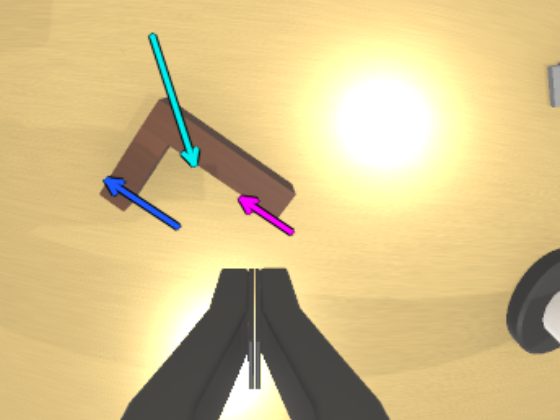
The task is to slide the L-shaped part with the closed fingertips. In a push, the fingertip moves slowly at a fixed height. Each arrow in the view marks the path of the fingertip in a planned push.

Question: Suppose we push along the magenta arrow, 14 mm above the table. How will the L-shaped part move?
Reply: It slides along with almost no turn.
